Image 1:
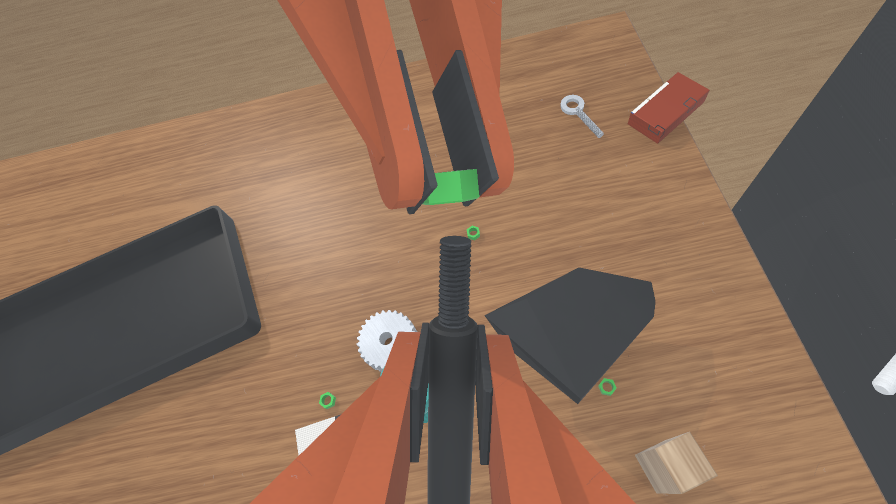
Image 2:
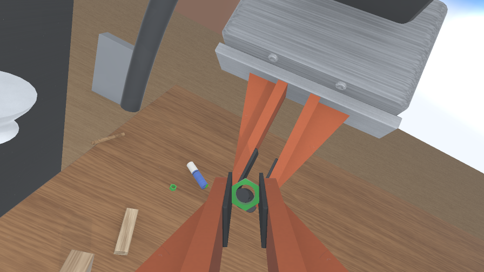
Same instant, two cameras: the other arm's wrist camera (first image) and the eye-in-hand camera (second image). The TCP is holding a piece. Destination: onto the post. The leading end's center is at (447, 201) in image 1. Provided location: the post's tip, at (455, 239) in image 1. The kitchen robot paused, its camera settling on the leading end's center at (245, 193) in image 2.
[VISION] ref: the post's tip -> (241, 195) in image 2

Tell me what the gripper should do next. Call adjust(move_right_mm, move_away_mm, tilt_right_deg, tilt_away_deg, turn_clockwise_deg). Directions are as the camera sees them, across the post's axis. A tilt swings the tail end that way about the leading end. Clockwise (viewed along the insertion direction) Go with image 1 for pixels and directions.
adjust(1.5, 1.1, 7, -8, 0)
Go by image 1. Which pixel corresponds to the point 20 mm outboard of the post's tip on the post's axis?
(458, 126)
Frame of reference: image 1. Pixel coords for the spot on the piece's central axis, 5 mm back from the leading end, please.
(445, 172)
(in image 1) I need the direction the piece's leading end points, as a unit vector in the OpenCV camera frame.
[0.10, 0.98, 0.17]
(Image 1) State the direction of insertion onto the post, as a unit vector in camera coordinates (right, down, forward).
[-0.02, 0.95, 0.31]
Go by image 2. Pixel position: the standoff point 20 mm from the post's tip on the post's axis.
(237, 190)
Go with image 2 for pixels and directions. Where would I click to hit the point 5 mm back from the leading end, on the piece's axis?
(245, 194)
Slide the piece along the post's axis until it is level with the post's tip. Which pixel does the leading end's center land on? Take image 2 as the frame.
(246, 194)
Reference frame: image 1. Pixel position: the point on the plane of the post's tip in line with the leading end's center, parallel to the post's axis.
(447, 241)
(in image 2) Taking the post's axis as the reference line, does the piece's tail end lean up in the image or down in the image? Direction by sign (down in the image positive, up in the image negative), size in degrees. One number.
10.5
